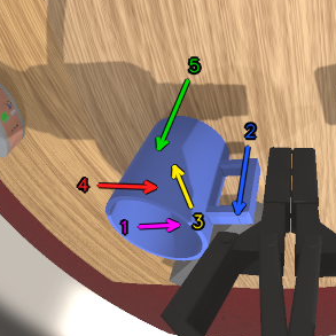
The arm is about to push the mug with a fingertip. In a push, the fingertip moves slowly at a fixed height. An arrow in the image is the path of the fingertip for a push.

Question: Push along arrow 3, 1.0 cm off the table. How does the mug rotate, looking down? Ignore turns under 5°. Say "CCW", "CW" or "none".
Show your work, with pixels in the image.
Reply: The push goes from [191, 206] to [174, 166].
In the image, it goes mostly up.
The center of mass is at [182, 181]. Projected to the push's height, it's at [191, 159].
The push's line passes left of the center of mass.
Pushing up, left of the center of mass, turns it clockwise.
Answer: CW
